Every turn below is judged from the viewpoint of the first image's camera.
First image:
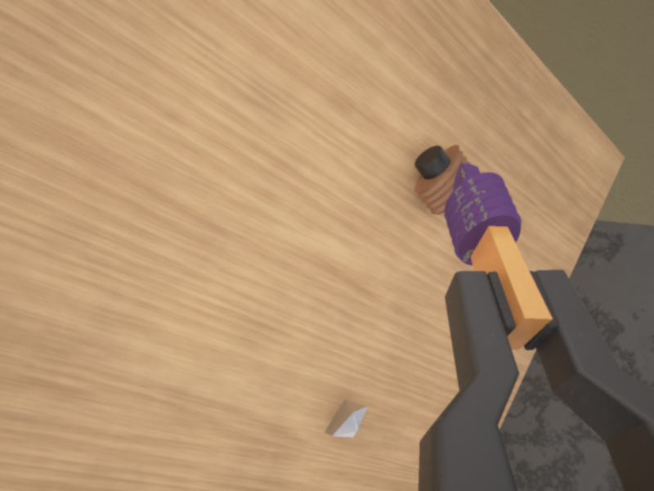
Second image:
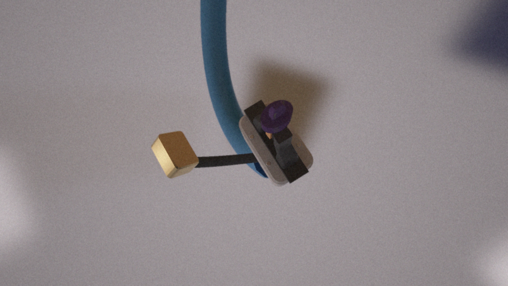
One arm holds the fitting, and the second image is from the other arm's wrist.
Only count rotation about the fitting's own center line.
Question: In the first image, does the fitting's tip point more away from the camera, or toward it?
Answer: away
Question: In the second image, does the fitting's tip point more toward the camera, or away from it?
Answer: toward
